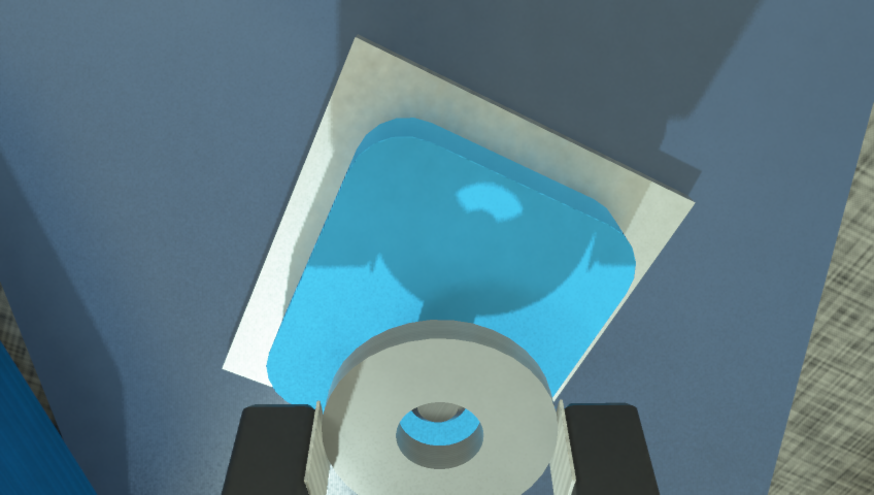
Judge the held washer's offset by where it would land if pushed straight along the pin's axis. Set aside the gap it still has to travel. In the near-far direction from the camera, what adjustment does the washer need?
Move it nearer the camera.
